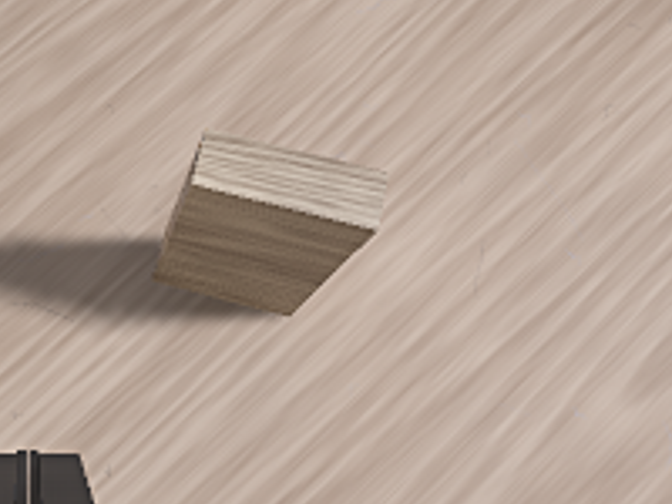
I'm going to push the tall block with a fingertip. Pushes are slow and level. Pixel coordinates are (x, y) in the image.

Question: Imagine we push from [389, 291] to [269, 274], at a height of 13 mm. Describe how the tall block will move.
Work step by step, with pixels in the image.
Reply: In the image, it goes mostly left.
The center of mass is at [253, 234]. Projected to the push's height, it's at [232, 265].
The push's line passes through the center of mass.
Pushing left, through the center of mass, slides it with almost no turn.
Answer: It slides along with almost no turn.
